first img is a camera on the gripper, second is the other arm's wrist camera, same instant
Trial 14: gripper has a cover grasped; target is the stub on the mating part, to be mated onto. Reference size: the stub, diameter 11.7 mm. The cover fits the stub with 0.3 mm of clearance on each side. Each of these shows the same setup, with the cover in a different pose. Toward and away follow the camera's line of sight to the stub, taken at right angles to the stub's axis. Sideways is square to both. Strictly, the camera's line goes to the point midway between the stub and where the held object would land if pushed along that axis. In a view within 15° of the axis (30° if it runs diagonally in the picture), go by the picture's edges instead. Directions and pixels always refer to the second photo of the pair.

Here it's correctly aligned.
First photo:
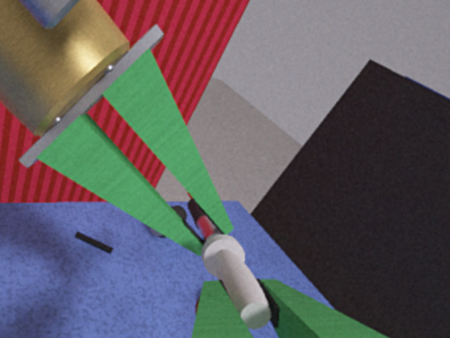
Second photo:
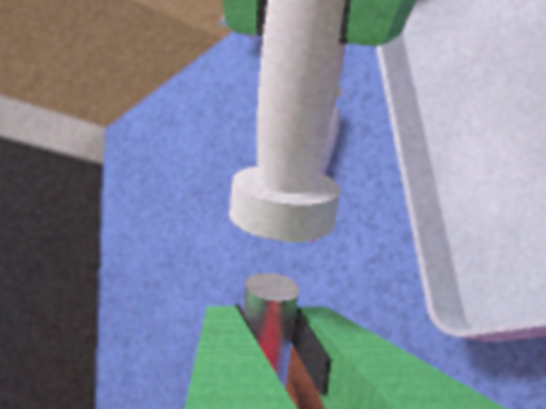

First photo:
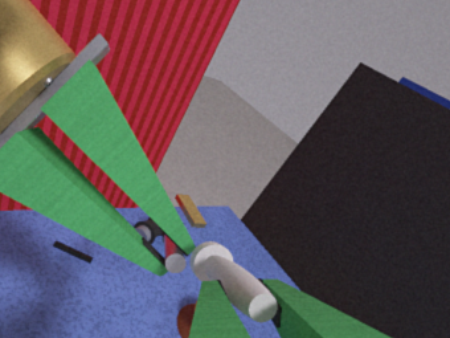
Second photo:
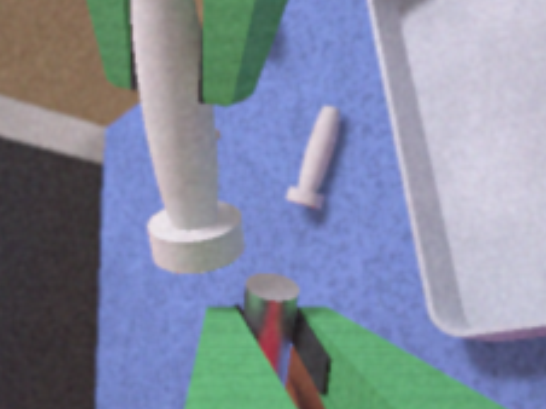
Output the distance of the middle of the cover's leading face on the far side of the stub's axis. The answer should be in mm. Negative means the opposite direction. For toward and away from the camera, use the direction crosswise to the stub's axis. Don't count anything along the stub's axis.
5.5
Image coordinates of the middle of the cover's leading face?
(198, 250)
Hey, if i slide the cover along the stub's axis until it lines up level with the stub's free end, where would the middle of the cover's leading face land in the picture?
(197, 265)

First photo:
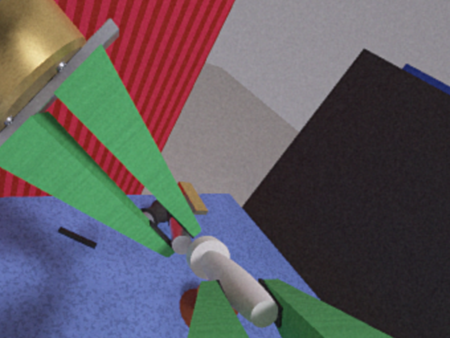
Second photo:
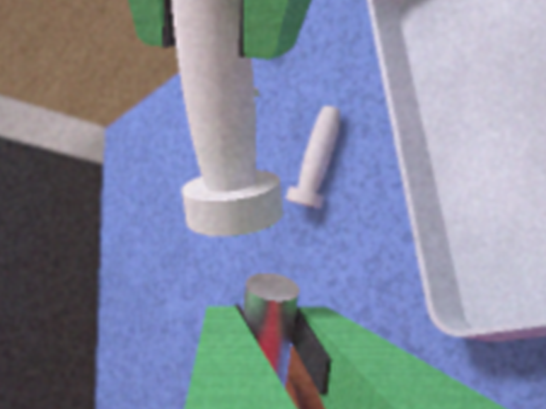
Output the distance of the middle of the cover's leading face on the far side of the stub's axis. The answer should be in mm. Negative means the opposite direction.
5.4
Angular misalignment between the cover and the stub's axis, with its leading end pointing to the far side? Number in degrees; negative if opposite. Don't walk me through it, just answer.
-3
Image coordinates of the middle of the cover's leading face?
(234, 218)
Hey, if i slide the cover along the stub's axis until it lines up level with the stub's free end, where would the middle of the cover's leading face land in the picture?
(229, 268)

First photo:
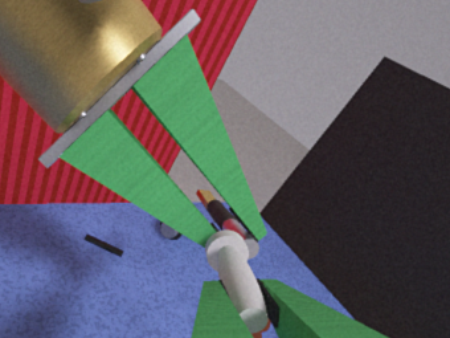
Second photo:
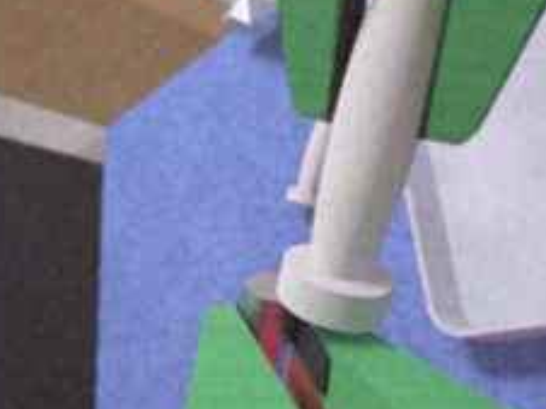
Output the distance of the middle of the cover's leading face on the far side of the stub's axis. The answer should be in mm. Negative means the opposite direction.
-5.9
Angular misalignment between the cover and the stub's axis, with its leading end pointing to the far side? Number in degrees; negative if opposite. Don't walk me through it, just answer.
-3
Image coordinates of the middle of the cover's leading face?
(329, 302)
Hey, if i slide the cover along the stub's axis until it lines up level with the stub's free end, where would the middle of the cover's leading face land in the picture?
(327, 311)

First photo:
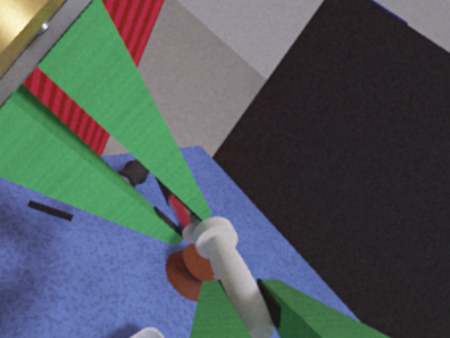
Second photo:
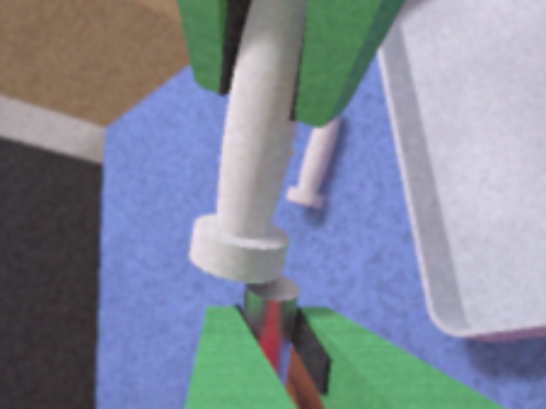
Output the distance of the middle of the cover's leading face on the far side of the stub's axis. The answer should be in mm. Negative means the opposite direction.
4.4
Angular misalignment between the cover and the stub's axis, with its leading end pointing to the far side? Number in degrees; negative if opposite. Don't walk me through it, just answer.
-7
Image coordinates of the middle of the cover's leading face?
(235, 262)
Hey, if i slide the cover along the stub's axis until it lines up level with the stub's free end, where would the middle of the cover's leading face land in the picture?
(235, 271)

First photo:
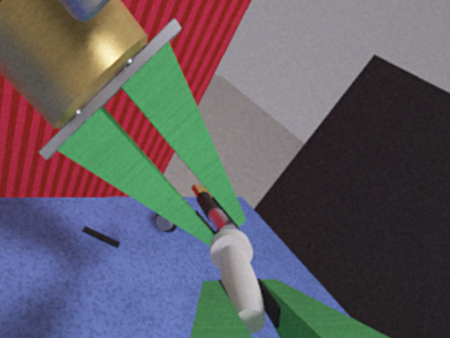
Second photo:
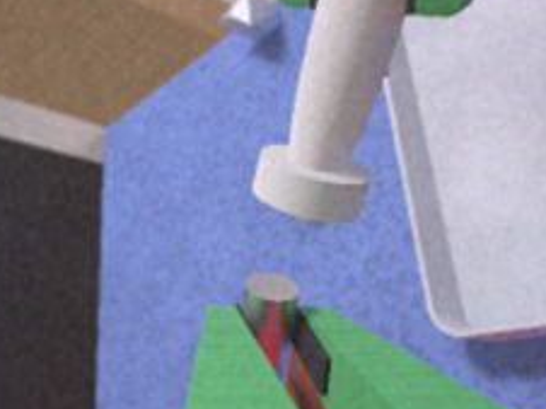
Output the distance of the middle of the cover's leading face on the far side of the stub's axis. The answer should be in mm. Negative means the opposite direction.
-1.6
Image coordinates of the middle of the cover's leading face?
(305, 200)
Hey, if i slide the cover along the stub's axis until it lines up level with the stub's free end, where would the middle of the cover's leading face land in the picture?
(291, 293)
